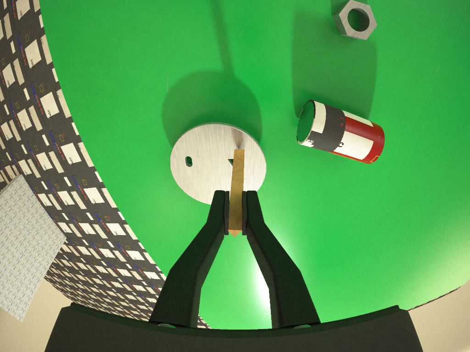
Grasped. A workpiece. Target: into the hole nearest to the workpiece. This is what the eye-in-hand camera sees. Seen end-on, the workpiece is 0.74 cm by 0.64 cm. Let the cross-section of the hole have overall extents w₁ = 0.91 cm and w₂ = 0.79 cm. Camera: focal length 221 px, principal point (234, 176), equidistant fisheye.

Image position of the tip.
(239, 151)
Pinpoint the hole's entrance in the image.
(233, 162)
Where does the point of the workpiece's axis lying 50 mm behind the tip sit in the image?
(236, 202)
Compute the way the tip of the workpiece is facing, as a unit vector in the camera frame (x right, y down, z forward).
[0.05, -0.65, 0.76]
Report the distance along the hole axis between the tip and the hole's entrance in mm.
2.5 mm
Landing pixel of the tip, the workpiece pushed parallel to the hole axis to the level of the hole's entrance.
(239, 150)
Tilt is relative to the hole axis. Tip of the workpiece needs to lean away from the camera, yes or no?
Yes
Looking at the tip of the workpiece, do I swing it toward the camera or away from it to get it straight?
Away
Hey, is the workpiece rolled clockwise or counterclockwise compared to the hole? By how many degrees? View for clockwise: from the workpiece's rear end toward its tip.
Unclear from this view: probably between 20.0 degrees clockwise and 10.0 degrees counterclockwise. A closer look or another angle would help.
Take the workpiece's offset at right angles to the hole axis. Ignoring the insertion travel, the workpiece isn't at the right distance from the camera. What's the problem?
It's too close to the camera.
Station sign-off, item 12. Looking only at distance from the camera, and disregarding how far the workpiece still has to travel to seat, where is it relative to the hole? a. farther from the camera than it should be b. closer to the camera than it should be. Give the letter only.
b
